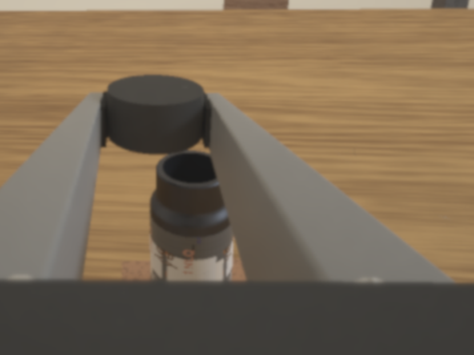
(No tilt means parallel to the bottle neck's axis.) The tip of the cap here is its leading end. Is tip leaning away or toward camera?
toward
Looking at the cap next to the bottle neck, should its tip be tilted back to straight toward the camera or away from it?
Its tip should be tilted back away from the camera.
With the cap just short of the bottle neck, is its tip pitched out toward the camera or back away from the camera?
Out toward the camera
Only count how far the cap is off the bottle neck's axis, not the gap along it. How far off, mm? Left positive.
12 mm
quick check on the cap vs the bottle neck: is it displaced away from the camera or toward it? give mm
toward the camera, 7 mm
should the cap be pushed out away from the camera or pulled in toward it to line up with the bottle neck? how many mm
pushed out away from the camera, 7 mm
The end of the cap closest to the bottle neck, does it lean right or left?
It leans left.
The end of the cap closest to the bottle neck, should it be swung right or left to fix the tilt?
It should be swung right.
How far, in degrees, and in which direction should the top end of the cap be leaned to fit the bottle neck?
2° to the left
